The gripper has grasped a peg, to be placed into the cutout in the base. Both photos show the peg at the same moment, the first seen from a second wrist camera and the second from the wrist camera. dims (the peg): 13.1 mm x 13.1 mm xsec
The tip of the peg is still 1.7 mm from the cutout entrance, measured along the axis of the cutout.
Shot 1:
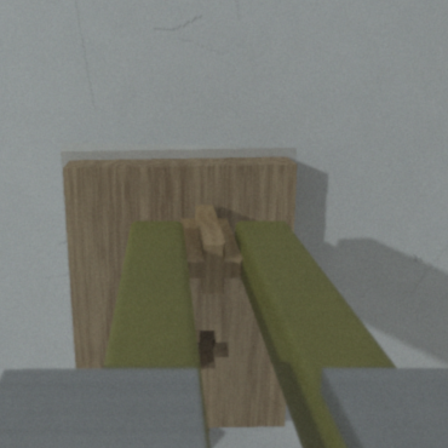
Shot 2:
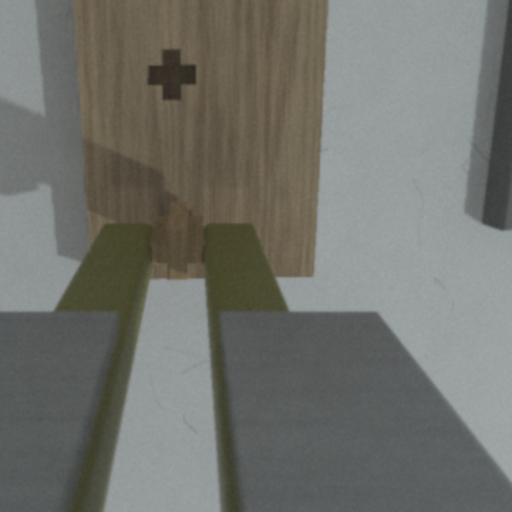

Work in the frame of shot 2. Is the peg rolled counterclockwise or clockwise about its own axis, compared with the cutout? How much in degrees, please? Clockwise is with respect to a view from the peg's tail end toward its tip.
clockwise, 1°

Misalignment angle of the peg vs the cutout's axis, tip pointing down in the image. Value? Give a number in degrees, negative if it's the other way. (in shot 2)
0

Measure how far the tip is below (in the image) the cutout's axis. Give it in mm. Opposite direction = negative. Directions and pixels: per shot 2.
+41.3

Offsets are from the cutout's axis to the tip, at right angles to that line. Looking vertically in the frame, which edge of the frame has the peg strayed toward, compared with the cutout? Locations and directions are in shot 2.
The bottom edge

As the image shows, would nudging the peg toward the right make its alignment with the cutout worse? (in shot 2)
Yes

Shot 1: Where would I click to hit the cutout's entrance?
[207, 350]

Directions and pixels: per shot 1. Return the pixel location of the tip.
[203, 226]

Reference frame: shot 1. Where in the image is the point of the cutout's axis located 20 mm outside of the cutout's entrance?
[214, 393]

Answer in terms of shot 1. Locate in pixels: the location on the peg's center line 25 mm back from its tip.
[212, 261]

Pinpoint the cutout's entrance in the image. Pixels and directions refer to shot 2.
[171, 74]

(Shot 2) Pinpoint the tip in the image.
[179, 224]

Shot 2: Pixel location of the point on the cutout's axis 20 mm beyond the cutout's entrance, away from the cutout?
[168, 75]

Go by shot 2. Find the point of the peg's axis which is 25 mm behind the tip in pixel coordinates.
[177, 249]

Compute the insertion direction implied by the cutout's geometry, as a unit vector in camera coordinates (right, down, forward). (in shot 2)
[0.00, -0.29, 0.96]

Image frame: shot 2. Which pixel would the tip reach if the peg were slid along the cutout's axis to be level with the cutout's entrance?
[179, 222]

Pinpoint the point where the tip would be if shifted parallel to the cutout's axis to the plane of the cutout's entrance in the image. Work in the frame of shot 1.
[203, 224]
